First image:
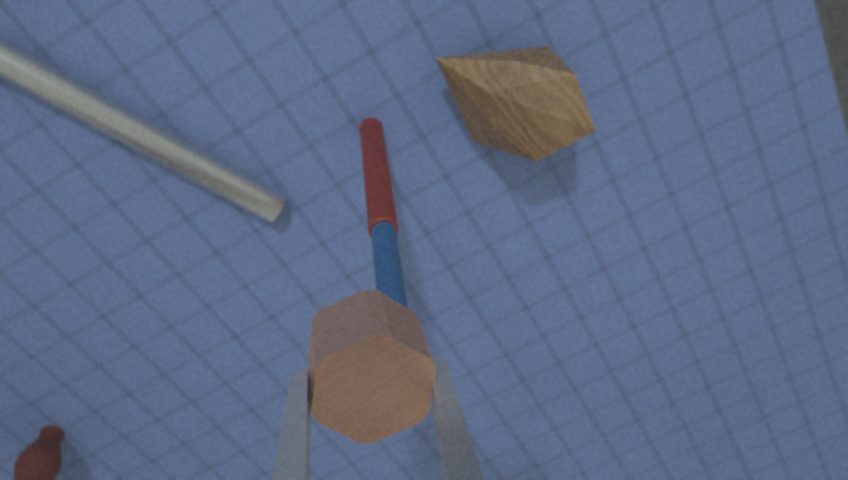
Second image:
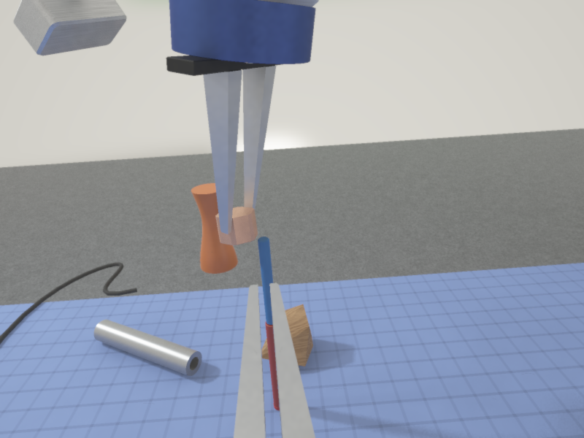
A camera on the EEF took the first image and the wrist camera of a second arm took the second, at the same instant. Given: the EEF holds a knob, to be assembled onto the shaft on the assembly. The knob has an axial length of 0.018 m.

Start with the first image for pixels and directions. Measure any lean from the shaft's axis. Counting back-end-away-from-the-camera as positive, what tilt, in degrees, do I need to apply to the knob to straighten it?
5 degrees
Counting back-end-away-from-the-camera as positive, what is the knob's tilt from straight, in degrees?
-5 degrees
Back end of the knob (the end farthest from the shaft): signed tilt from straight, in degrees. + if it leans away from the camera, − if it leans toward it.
-5°
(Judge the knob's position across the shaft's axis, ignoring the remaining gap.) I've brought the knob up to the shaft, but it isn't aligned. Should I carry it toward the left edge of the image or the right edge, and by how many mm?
The right edge, 7.4 mm
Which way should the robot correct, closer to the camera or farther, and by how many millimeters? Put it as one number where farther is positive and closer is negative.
+13.8 mm
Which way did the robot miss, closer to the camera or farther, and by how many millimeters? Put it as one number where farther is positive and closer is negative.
-13.8 mm
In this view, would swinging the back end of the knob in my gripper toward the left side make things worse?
No
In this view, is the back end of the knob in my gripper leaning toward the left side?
No
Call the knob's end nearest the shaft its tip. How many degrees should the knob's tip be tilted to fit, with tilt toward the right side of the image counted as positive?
4°
